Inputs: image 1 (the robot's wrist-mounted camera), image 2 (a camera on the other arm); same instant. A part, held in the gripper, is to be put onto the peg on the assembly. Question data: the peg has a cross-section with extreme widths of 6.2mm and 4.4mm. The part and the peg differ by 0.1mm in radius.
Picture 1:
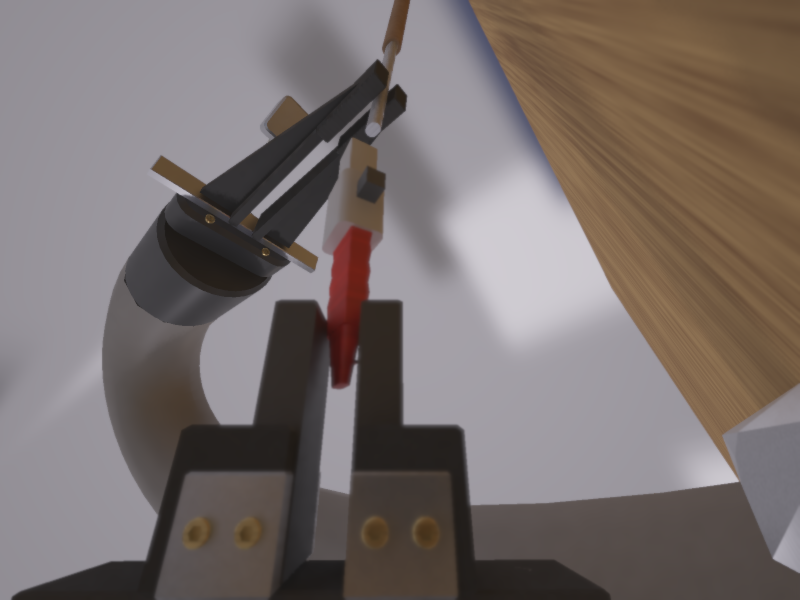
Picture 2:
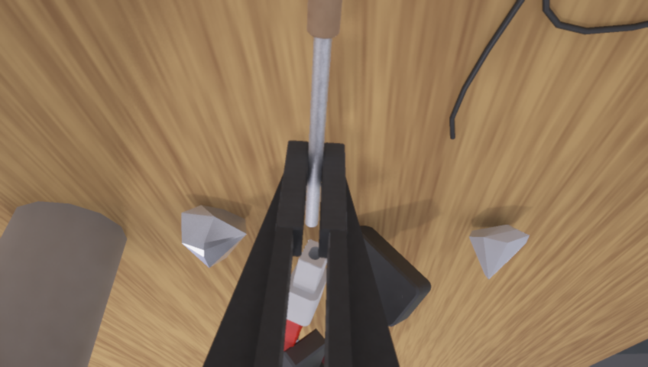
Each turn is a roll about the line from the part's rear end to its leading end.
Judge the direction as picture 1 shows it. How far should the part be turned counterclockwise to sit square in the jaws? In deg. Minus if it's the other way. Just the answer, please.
29

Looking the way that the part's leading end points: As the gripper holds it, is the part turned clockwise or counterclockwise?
clockwise

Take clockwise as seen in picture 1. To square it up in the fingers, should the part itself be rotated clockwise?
no

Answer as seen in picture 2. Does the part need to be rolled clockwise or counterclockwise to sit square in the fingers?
clockwise

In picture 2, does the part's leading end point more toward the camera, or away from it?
toward
